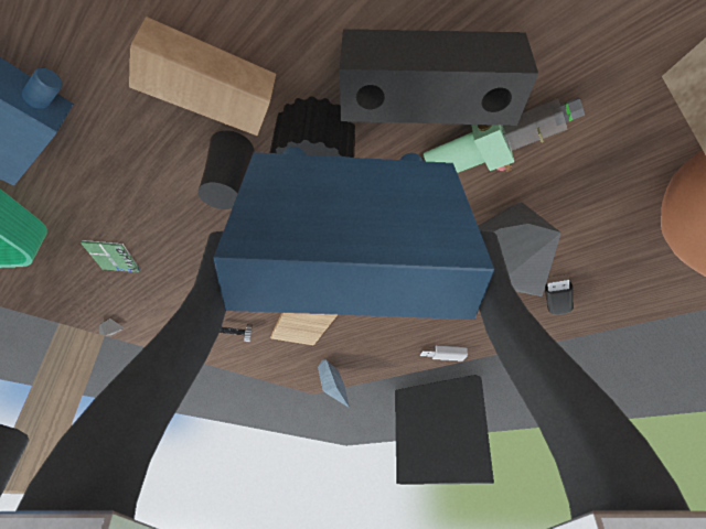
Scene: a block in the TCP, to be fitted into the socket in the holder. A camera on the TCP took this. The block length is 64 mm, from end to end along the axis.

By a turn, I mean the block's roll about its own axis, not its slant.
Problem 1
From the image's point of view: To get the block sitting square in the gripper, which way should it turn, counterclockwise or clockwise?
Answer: Counterclockwise
